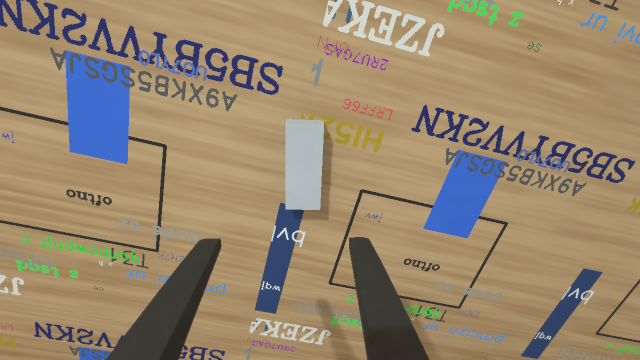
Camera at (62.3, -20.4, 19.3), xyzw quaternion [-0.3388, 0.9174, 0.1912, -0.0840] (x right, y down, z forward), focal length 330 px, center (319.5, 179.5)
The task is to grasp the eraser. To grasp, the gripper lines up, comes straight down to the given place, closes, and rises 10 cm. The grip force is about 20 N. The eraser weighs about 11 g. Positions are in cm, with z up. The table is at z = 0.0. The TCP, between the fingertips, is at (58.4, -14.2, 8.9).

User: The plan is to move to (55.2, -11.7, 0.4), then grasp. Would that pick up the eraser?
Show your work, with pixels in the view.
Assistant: Open fingertips: (271, 218) and (344, 217)
Their height above the table: 0.4 cm
Way in: clear.
Between the pads: nothing. They close 0.8 cm to the side of it.
Answer: No.
